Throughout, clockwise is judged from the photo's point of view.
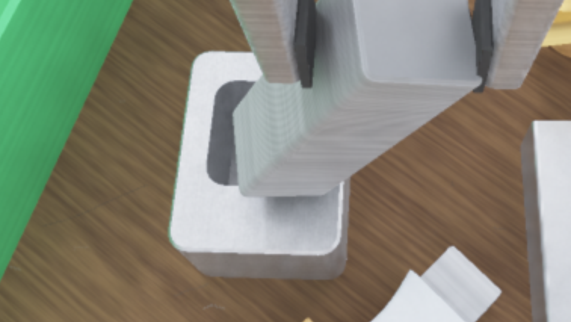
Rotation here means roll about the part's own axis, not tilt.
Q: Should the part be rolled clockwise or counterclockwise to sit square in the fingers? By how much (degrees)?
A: 10.4° clockwise
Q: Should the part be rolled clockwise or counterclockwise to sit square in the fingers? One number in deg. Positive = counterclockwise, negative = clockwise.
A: -10.4
